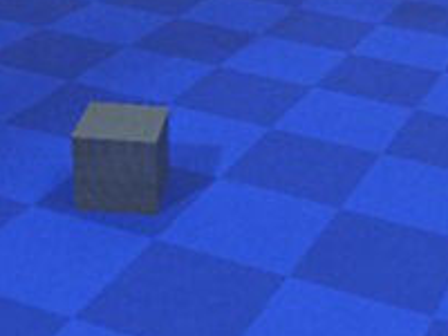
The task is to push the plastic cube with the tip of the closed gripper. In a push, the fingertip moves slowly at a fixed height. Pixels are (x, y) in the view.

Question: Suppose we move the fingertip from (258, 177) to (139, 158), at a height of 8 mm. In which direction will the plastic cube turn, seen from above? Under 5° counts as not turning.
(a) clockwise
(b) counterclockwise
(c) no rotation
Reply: b
